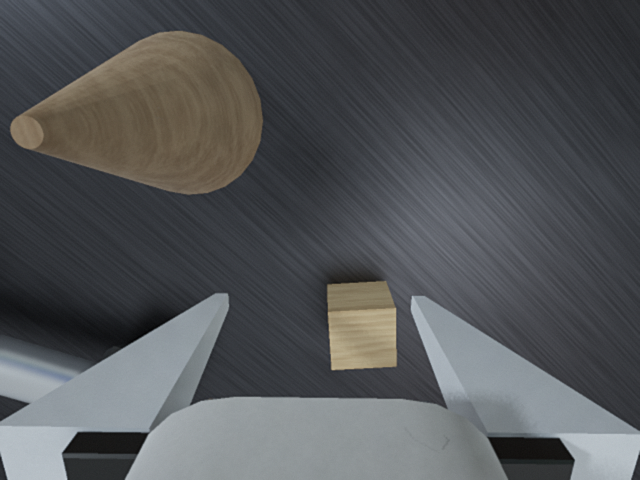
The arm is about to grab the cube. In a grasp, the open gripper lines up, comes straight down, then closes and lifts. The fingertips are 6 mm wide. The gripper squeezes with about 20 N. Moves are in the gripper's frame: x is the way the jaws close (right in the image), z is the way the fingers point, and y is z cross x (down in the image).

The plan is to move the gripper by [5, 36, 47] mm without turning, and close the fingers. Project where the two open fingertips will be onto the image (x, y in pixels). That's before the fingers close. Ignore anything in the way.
[265, 326] and [396, 328]

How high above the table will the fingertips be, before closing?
14 mm

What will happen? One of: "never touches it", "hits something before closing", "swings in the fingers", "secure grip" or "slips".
secure grip

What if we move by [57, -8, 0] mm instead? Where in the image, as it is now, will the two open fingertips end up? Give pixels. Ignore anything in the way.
[401, 281] and [587, 283]

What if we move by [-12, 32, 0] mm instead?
[199, 380] and [370, 382]

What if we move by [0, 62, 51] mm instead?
[257, 368] and [380, 370]

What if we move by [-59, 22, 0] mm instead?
[63, 355] and [238, 357]
